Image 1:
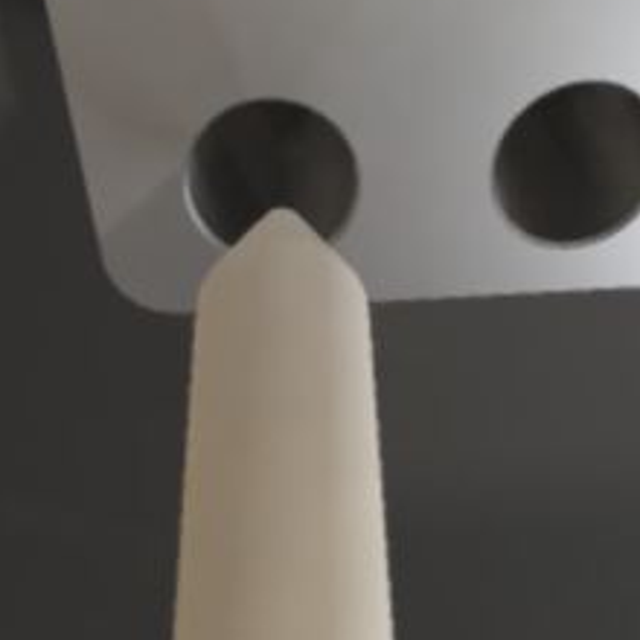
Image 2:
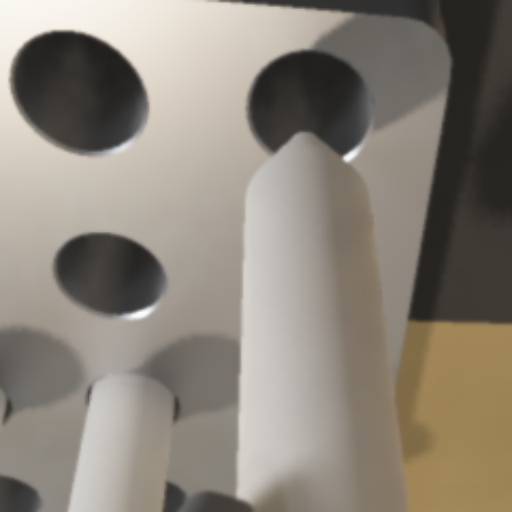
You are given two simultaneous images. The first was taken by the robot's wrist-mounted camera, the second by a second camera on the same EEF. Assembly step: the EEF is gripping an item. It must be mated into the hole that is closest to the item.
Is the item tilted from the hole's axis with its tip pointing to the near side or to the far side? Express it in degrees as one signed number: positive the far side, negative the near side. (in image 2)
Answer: +1
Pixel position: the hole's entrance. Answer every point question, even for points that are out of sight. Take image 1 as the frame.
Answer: [272, 186]
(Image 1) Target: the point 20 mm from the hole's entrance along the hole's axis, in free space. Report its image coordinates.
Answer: [275, 291]
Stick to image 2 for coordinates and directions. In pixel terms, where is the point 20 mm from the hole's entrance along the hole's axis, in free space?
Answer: [312, 190]
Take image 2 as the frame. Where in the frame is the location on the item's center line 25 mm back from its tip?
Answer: [310, 249]
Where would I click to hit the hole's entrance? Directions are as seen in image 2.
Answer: [311, 113]
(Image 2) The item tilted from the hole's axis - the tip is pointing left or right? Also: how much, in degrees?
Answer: 1° left
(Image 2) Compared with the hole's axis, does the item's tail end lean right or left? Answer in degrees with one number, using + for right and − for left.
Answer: +1
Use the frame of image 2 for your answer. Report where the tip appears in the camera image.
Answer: [305, 145]
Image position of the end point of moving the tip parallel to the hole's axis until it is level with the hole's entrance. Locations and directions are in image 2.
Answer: [304, 114]
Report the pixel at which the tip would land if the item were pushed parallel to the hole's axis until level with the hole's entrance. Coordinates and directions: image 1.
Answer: [280, 184]
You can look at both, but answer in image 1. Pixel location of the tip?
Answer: [282, 226]
